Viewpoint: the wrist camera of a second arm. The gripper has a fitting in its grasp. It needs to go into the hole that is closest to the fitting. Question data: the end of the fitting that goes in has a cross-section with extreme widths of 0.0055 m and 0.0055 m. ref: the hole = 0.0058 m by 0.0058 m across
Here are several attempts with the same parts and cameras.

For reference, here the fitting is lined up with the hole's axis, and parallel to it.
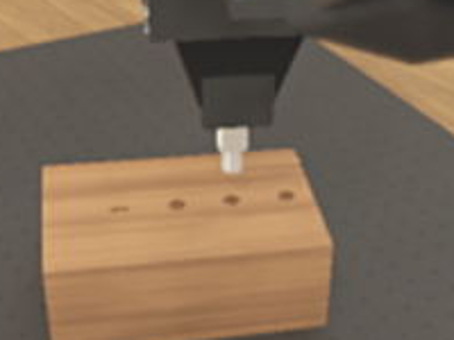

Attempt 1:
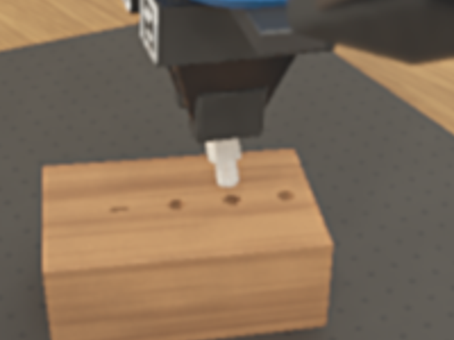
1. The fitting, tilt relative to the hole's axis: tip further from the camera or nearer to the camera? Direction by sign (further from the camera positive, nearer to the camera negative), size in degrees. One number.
-10
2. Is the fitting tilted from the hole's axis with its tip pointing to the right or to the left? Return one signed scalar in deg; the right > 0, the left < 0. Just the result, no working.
+8
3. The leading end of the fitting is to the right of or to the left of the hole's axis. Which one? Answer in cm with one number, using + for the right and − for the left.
-0.11
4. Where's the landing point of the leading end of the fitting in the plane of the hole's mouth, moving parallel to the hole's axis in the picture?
[228, 203]
